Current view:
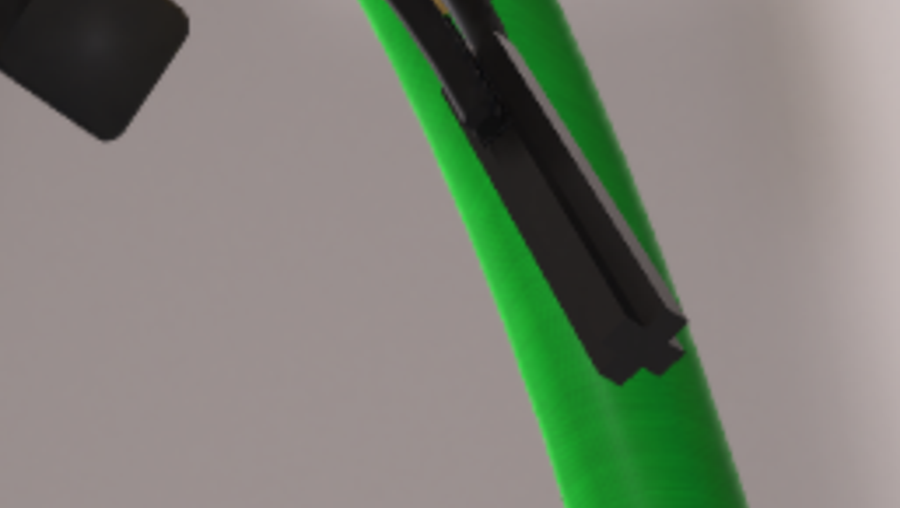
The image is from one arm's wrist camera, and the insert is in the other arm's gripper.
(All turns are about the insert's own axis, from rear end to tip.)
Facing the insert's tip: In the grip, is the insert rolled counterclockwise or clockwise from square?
Counterclockwise
